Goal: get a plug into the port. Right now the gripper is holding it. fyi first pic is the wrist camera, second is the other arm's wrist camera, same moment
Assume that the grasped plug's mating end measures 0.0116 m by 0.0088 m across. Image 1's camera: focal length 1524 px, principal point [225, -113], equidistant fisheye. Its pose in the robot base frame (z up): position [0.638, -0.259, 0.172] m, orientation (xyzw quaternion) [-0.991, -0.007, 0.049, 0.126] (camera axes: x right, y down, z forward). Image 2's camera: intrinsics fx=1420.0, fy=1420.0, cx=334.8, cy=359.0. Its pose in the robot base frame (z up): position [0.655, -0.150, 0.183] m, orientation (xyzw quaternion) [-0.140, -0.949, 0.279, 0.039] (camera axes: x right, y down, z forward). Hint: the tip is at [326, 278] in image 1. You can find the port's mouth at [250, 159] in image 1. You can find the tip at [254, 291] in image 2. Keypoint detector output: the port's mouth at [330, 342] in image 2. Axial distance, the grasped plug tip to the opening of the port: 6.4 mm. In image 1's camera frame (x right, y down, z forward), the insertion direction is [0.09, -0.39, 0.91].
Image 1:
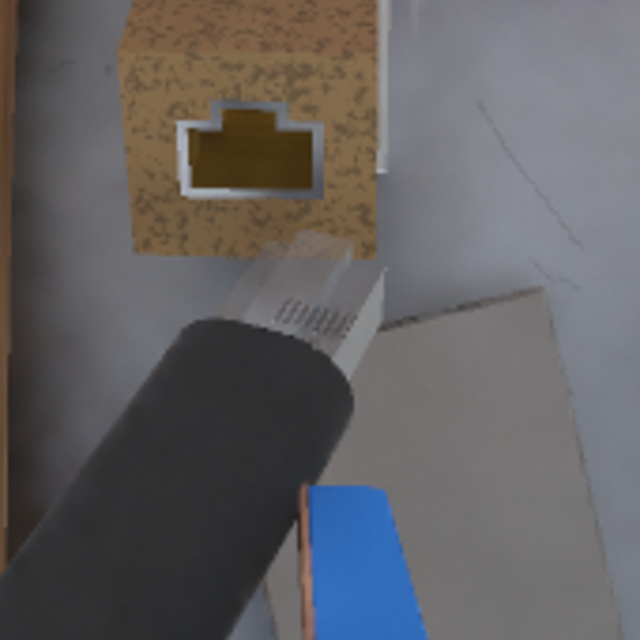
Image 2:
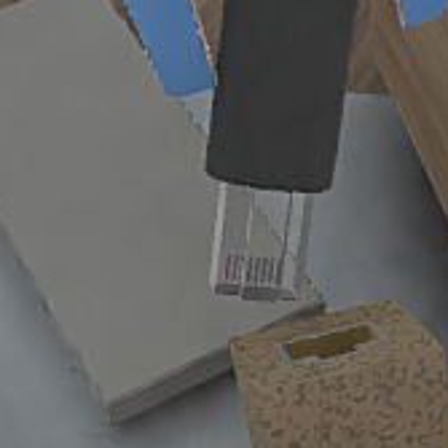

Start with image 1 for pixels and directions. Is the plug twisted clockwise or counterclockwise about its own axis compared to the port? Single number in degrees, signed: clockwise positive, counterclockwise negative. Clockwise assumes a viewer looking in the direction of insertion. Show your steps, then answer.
Across its tip, its midline runs from [269, 264] to [384, 293]
Matched to the port, that would run from [269, 265] to [384, 291]
So it's rolled about 2° clockwise
=> 2
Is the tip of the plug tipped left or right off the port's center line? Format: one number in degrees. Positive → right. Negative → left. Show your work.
Tip at [326, 278]
30 mm back along its center line: [191, 491]
If it were straight, that would be at [311, 508]
The difference has a component of 121.6 px left
At about 12.63 px/mm, that's 121.6 / 12.63 = 9.6 mm
Its rear end leans asin(9.6 / 30) = 19° that way, so its tip points right
=> 19
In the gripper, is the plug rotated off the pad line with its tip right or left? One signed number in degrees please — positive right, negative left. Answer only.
24
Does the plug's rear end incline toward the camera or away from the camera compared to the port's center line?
Away
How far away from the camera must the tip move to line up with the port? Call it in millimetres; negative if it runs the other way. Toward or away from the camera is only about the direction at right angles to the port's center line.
-8.5
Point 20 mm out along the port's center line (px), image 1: [232, 289]
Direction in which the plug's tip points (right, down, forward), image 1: [0.41, -0.38, 0.83]
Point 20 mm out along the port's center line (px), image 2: [301, 196]
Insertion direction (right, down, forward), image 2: [0.18, 0.92, 0.35]
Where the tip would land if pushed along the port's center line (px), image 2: [263, 335]
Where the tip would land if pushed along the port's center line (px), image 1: [328, 238]
